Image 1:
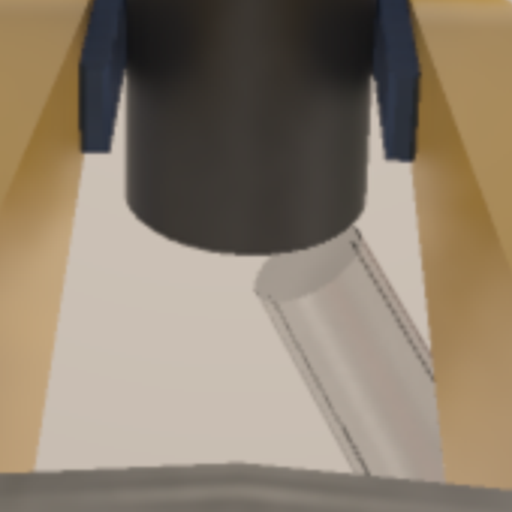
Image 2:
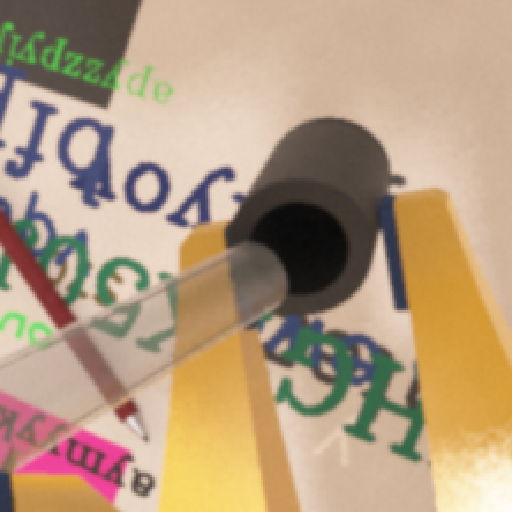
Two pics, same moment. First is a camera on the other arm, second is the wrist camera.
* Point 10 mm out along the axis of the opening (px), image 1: [241, 313]
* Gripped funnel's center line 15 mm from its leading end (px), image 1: [394, 415]
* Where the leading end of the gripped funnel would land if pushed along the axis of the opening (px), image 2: [261, 265]
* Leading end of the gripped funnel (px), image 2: [256, 276]
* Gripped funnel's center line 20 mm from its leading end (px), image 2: [151, 334]
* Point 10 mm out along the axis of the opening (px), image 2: [287, 274]
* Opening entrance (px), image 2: [298, 249]
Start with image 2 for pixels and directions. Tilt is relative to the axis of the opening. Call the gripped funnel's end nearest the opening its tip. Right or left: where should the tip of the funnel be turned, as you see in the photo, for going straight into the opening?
left
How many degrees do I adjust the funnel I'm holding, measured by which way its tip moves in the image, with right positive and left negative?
-24.3°
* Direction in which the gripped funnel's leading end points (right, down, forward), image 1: [-0.46, -0.86, -0.23]
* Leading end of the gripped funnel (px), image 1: [307, 261]
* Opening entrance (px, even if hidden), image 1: [245, 196]
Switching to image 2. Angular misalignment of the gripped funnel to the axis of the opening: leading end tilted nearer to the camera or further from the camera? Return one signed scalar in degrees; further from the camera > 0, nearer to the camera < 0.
-16.2
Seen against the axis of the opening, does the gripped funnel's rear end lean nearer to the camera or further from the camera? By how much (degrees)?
Further, 16.2 degrees
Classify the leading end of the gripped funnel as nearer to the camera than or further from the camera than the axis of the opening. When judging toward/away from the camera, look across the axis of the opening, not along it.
Further
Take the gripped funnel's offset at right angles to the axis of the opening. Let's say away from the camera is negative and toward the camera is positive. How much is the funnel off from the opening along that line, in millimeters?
-3.8 mm
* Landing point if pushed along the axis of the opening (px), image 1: [310, 207]
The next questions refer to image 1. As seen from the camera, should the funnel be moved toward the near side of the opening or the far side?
far
